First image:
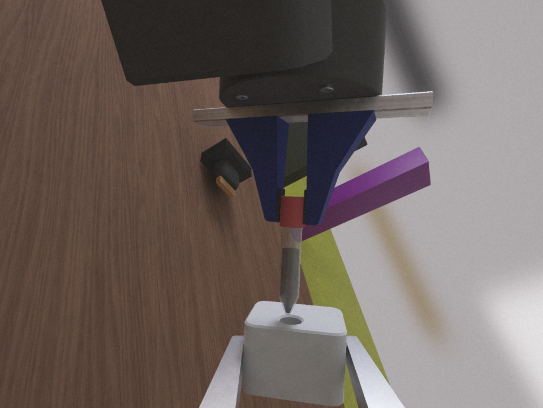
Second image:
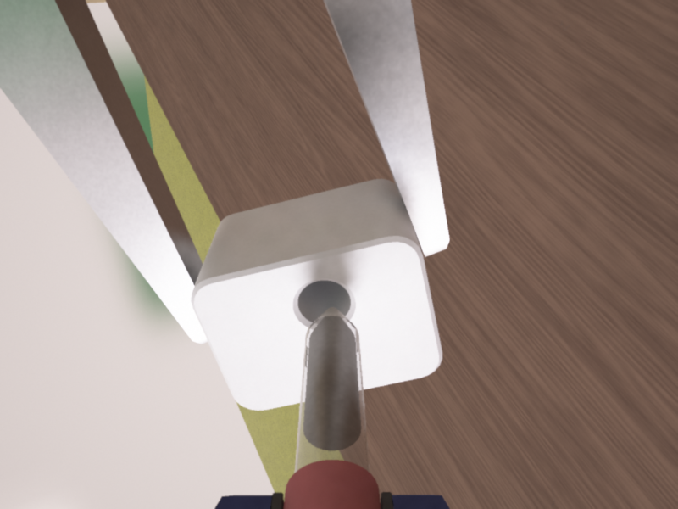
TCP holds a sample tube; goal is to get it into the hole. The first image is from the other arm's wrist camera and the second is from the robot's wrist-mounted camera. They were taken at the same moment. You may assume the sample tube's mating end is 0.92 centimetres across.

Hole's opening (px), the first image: (290, 319)
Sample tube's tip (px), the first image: (287, 314)
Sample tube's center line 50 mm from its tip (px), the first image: (293, 202)
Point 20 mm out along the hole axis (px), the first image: (292, 274)
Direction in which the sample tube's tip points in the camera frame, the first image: [-0.04, 1.00, 0.04]
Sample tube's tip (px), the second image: (332, 312)
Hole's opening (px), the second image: (324, 305)
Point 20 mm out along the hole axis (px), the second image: (324, 378)
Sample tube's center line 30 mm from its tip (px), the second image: (332, 433)
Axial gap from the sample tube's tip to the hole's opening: 2 mm
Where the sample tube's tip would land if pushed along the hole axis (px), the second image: (332, 306)
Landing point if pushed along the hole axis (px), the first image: (287, 318)

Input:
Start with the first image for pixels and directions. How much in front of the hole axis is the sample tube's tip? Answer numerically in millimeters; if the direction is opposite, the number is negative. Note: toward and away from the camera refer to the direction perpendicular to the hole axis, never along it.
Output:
-1

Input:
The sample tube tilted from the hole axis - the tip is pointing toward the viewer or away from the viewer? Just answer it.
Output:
Away

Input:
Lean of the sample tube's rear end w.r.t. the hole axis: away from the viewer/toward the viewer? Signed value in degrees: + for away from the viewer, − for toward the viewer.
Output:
-2

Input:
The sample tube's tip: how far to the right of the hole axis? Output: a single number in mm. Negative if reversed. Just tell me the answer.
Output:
-1

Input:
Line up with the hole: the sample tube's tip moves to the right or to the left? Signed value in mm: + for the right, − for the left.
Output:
+1

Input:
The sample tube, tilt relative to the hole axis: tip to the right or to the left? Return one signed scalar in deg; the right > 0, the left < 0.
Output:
0

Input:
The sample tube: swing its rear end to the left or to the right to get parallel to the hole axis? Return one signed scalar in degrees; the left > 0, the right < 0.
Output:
0

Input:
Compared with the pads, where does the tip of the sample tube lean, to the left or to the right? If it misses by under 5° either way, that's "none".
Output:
none

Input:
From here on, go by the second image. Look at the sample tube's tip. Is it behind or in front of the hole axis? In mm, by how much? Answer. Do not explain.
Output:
0 mm
